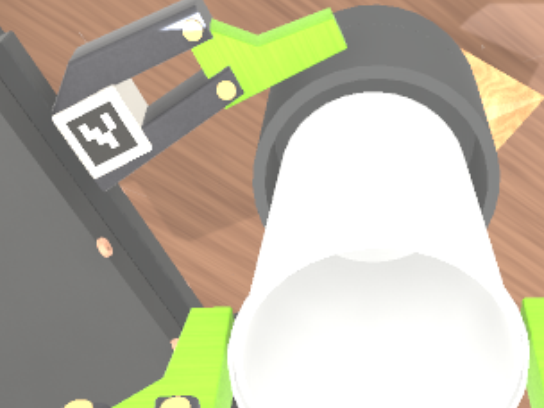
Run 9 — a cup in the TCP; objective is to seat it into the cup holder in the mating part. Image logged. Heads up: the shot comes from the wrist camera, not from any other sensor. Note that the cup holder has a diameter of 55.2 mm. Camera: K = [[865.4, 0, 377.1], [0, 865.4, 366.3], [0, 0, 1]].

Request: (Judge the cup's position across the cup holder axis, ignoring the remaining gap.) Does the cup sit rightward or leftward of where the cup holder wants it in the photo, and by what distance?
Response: Leftward, 1 mm

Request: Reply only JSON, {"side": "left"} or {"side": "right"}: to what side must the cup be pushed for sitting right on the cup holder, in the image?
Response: {"side": "right"}

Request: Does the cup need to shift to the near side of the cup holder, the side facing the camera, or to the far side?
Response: far

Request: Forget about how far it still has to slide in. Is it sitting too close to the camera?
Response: Yes

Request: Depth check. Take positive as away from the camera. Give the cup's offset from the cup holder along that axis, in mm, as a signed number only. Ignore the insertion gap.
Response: -3
